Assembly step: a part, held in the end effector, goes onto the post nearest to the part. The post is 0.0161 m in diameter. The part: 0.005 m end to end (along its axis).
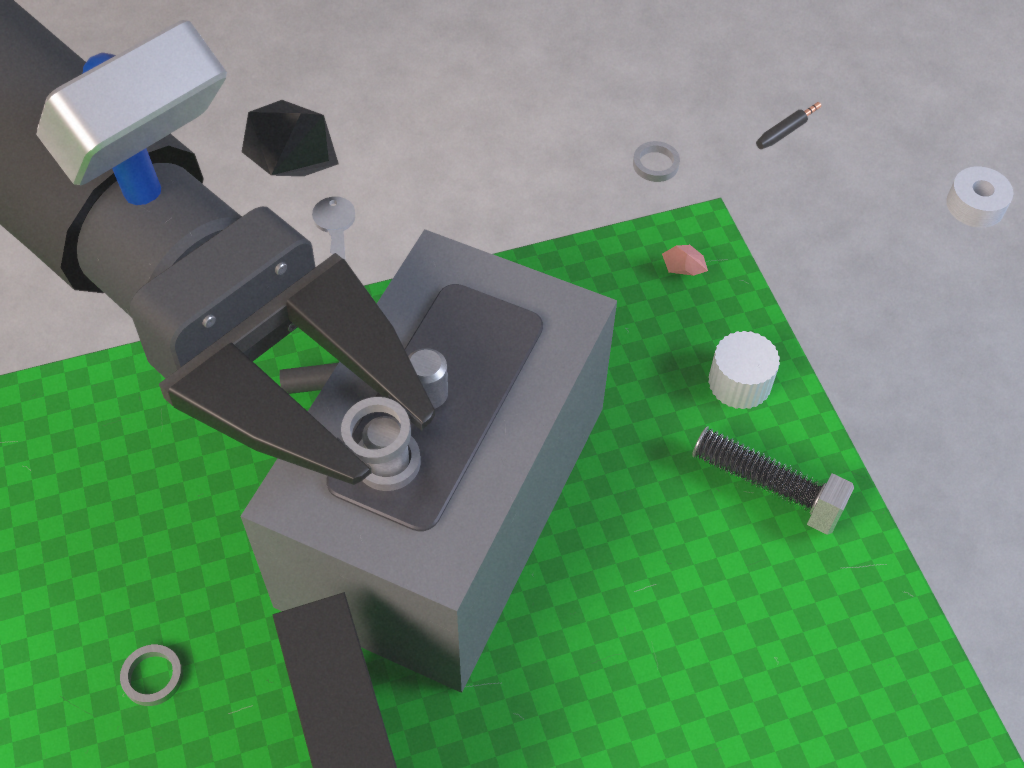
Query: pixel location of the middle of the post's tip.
(383, 432)
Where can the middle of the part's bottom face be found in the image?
(377, 433)
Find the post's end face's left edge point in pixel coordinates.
(367, 434)
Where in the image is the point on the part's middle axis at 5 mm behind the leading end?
(375, 427)
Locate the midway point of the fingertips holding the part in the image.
(396, 448)
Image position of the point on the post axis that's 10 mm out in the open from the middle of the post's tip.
(381, 417)
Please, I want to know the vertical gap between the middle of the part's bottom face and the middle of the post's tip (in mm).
4
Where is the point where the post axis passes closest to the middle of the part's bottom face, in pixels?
(383, 426)
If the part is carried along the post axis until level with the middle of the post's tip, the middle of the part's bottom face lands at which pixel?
(378, 439)
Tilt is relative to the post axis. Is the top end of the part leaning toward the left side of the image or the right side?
Left side
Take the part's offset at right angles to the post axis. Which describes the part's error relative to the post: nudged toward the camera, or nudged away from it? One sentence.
It's nudged toward the camera.
